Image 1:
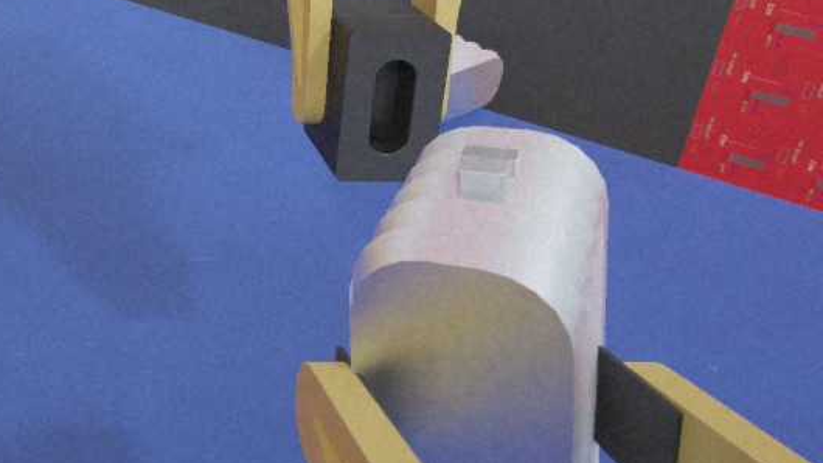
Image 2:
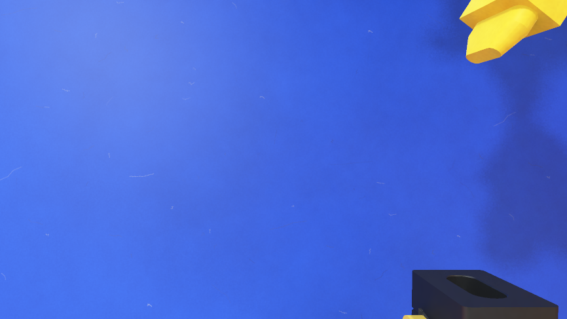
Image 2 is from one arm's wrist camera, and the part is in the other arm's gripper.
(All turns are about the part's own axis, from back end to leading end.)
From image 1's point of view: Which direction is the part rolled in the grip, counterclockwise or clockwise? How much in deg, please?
Counterclockwise, 7.4 degrees
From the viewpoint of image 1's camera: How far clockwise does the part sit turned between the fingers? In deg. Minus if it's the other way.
-7.4
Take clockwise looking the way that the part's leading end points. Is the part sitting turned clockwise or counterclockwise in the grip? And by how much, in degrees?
Counterclockwise, 7.4 degrees
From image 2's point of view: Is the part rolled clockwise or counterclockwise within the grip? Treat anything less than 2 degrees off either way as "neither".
Clockwise
